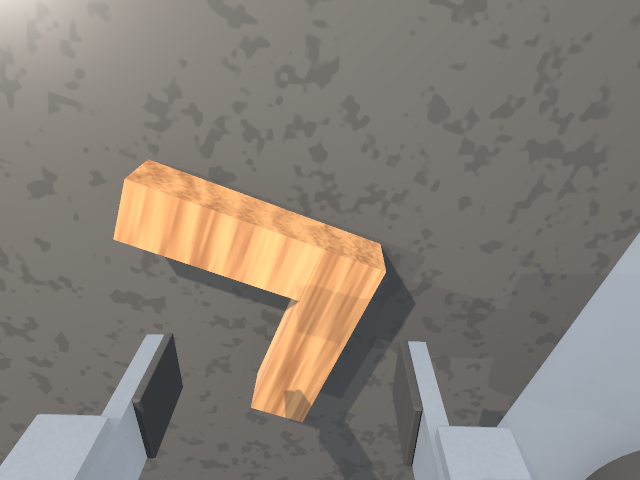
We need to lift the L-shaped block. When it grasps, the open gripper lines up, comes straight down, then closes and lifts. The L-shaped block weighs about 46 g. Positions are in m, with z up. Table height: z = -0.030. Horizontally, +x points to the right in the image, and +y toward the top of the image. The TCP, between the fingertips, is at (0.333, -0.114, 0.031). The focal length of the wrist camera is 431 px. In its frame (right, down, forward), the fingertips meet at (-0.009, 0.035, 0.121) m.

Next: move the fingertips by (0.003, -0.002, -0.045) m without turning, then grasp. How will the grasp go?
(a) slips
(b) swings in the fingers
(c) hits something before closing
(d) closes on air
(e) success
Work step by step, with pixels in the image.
Open fingertips: (225, 278) and (387, 282)
Their height above the table: 0.017 m
Way in: a finger hits the L-shaped block at (221, 274).
Answer: c

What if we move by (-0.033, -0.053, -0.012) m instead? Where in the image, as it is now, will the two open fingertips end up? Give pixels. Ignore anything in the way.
(121, 443) and (287, 448)

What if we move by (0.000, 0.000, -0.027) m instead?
(203, 302) and (384, 307)

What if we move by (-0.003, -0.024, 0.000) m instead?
(181, 417) and (379, 423)

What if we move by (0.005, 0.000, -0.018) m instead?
(213, 319) and (404, 324)

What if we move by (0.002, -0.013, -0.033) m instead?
(217, 320) and (385, 324)

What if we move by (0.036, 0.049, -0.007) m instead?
(302, 190) and (558, 196)

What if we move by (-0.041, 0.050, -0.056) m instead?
(86, 131) and (264, 135)
